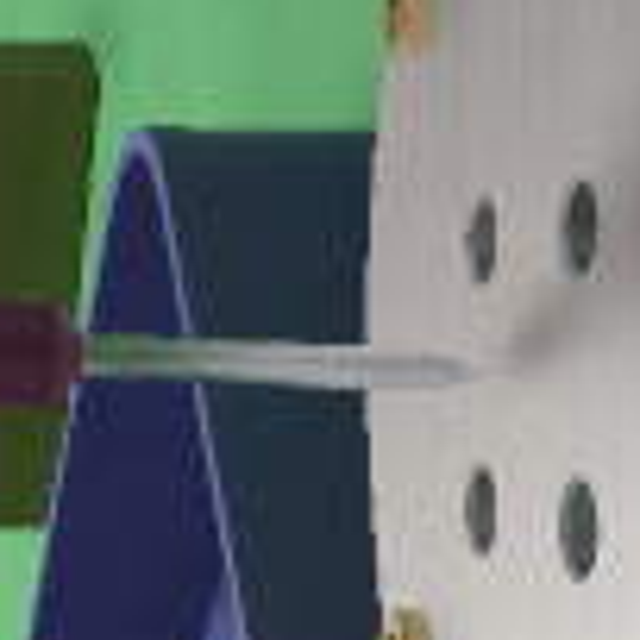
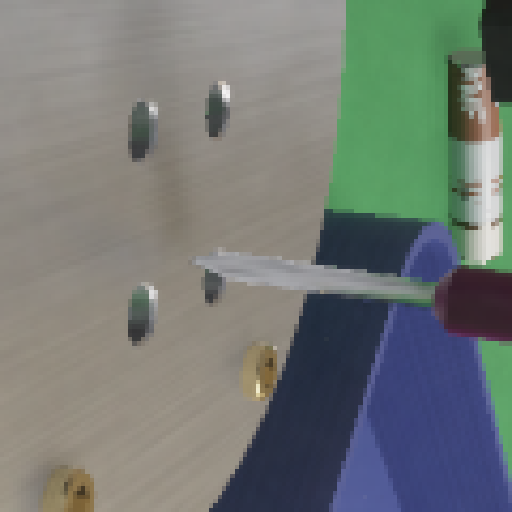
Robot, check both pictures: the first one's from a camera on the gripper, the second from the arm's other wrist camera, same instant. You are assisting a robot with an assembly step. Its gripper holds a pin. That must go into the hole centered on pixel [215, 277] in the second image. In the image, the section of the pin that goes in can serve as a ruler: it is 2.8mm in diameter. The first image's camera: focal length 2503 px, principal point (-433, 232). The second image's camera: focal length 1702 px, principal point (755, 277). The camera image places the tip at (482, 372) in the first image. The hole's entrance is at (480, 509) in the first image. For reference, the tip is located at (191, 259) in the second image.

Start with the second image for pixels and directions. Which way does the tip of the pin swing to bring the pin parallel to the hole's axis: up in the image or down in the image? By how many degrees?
Down, 3 deg
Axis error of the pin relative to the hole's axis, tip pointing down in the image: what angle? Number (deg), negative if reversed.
-3
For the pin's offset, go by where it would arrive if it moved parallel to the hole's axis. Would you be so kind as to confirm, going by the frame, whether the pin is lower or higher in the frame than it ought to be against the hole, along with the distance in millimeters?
Higher, 1.5 mm
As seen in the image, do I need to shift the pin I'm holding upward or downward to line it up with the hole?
downward
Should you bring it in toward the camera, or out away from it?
Out away from it
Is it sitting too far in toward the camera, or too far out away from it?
Too far in toward the camera
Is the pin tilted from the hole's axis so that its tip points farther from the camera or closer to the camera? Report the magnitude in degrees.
Farther, 1 deg
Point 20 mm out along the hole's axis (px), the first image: (172, 502)
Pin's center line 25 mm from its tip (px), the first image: (88, 355)
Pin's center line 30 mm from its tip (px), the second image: (481, 303)
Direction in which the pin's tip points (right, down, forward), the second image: [-0.99, -0.15, 0.08]
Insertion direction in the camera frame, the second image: [-0.99, -0.10, 0.07]
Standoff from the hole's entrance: 1.1 mm
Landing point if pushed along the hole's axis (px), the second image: (180, 258)
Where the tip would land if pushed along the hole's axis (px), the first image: (499, 373)
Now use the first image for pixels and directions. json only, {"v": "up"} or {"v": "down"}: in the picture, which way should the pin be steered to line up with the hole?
{"v": "down"}
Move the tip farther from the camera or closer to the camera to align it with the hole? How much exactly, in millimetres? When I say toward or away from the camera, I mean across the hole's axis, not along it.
Farther, 4.0 mm
